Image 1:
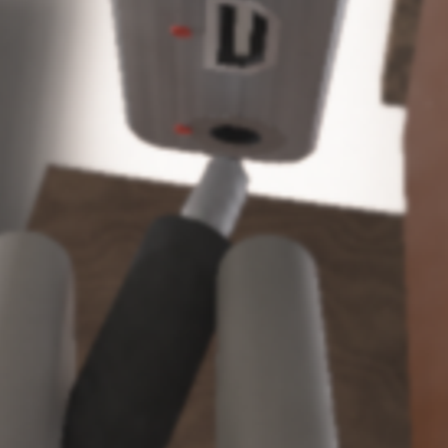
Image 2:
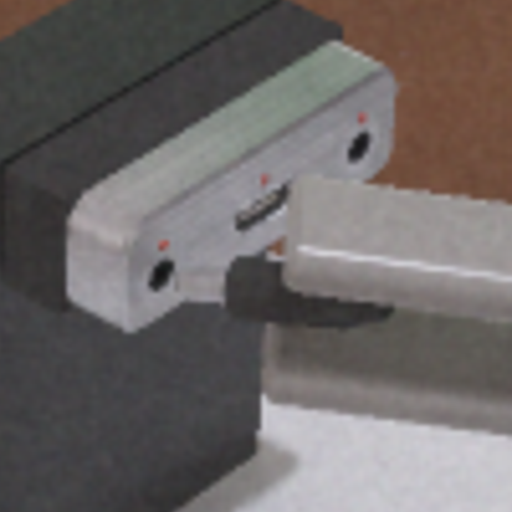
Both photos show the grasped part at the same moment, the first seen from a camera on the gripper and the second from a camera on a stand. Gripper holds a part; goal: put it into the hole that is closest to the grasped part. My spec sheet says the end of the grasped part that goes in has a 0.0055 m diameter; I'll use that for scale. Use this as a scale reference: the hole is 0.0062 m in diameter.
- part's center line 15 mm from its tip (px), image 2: (260, 289)
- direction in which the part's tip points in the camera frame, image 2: [-0.91, -0.09, 0.40]

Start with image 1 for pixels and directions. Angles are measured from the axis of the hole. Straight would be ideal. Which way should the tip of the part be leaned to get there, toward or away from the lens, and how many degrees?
Toward the lens, 15.4°

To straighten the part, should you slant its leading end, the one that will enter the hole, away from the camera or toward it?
toward
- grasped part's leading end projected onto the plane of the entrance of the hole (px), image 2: (161, 274)
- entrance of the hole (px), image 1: (235, 135)
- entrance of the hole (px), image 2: (161, 274)
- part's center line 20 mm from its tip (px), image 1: (162, 320)
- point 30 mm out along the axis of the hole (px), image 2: (300, 348)
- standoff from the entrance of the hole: 3.8 mm

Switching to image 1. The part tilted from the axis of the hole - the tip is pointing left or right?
right

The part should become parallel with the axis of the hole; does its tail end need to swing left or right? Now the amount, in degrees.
14.4° right
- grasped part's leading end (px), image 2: (179, 283)
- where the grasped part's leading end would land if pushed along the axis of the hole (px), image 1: (234, 134)
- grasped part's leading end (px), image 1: (230, 167)
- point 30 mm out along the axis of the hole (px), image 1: (199, 416)

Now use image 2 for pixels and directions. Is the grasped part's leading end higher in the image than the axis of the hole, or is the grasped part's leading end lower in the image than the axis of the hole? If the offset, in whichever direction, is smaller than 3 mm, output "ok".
ok
